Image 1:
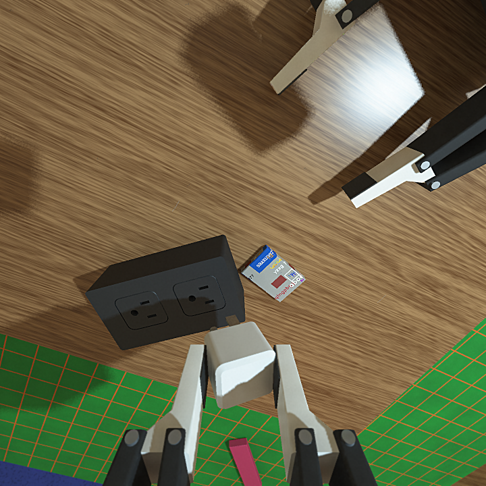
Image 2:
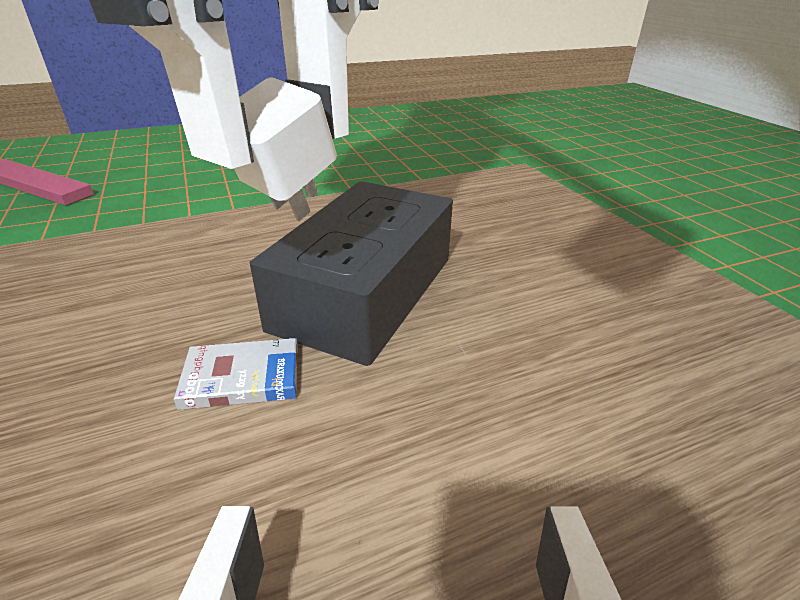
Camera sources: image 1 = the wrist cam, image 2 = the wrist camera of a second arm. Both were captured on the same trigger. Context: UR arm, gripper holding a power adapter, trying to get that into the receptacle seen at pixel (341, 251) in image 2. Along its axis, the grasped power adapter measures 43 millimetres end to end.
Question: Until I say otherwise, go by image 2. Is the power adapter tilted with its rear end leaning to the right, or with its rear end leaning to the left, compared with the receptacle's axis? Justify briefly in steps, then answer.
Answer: Leading end at (302, 202)
30 mm back along its center line: (276, 137)
If it were straight, that would be at (293, 125)
The difference has a component of 16.8 px to the left
At about 2.89 px/mm, that's 16.8 / 2.89 = 5.8 mm
Its rear end leans asin(5.8 / 30) = 11° that way, so its leading end points to the right
Answer: Left
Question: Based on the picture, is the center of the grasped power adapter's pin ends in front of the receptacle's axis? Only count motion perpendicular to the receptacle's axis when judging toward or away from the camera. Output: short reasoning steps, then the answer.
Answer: Image 2: leading end at (302, 202), receptacle at (341, 251)
Image 1: leading end at (222, 327), receptacle at (199, 296)
Let g be the gap along the axis, d the offset away from image 2's camera, and s the offset to the right in image 2
s ≈ -14.3 mm
In image 2 it looks 20.1 mm out along the axis: 0.87 g + 0.5 d + 0.02 s = 20.1
In image 1 it looks 17.4 mm across the axis (right is positive): -0.46 d - 0.89 s = 17.4
Solving: g = 29.3 mm, d = -10.2 mm
Answer: Yes
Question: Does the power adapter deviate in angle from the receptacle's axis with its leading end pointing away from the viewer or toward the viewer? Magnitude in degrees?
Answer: 16° away
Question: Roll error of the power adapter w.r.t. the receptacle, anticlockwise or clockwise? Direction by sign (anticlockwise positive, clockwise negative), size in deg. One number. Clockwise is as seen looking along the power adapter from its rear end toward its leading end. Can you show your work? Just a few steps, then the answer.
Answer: Across its leading end, its midline runs from (287, 215) to (316, 190)
Matched to the receptacle, that would run from (291, 217) to (312, 189)
So it's rolled about 16° clockwise
Answer: -16
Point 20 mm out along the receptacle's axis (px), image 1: (195, 315)
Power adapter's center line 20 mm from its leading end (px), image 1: (232, 349)
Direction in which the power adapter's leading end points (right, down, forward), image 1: [-0.34, -0.30, 0.89]
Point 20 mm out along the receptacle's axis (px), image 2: (338, 210)
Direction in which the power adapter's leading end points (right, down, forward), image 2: [0.14, 0.59, 0.79]
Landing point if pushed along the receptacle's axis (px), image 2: (309, 266)
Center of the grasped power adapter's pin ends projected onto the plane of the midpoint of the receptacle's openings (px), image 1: (224, 297)
